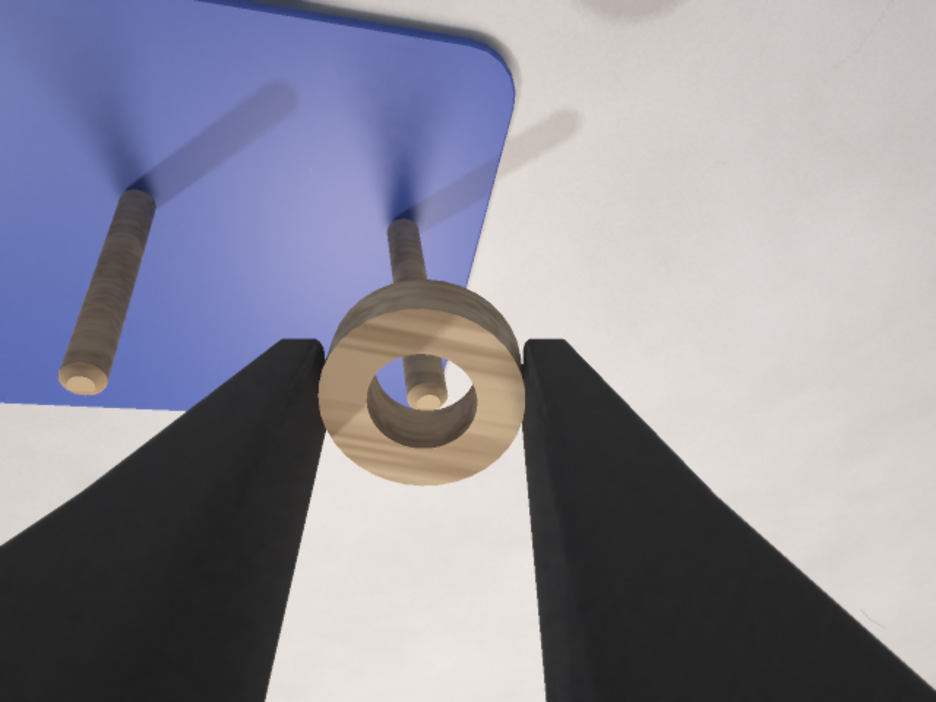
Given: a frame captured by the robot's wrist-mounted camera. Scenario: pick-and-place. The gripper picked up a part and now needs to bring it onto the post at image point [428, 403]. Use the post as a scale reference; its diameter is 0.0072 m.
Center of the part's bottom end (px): x=425, y=366
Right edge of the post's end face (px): x=440, y=401
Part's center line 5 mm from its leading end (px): x=423, y=385
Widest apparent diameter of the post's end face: 23 px
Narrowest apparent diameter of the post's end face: 16 px
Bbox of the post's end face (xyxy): [416, 395, 440, 411]
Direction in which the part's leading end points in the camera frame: [0.00, -0.47, 0.88]
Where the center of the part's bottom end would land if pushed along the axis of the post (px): x=414, y=292
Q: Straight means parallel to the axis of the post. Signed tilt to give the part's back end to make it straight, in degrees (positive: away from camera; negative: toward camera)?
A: +15°
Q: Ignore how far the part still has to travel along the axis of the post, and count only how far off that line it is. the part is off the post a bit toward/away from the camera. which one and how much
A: toward, 24.7 mm
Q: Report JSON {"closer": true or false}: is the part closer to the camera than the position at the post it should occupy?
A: {"closer": true}
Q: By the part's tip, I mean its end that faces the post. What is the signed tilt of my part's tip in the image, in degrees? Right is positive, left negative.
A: 7°
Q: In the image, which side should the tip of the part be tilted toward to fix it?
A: Left
